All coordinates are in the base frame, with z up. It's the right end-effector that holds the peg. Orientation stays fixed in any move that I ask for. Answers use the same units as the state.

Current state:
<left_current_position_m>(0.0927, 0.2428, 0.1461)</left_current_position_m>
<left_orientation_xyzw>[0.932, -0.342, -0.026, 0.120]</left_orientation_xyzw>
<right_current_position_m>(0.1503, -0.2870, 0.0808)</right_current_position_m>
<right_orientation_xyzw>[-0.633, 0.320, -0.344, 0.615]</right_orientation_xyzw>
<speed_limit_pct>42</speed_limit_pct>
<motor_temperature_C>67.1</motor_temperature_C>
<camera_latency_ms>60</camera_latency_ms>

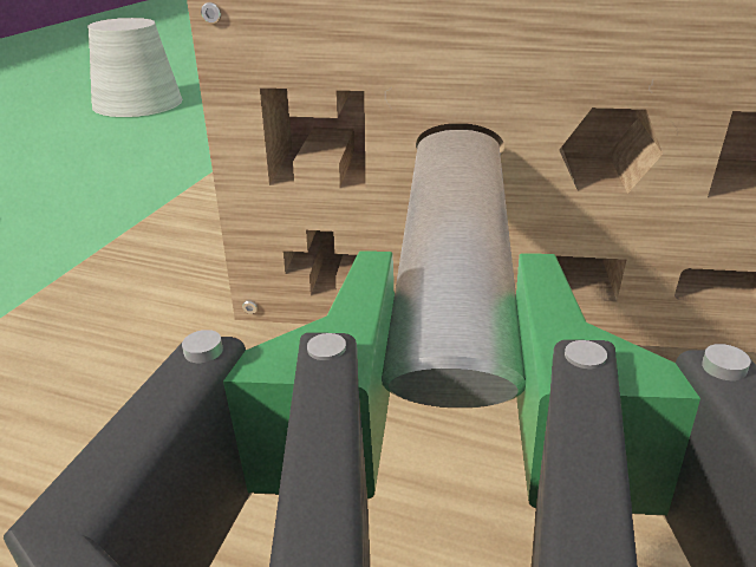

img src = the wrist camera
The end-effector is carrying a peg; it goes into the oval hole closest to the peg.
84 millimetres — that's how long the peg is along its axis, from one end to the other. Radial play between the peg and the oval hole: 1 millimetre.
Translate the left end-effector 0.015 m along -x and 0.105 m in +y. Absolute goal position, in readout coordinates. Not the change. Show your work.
Now at (0.0927, 0.2428, 0.1461)
Move by (-0.0150, 0.1050, 0.0000)
x: 0.0927 - 0.0150 = 0.0777
y: 0.2428 + 0.1050 = 0.3478
z: 0.1461 + 0.0000 = 0.1461
Answer: (0.0777, 0.3478, 0.1461)
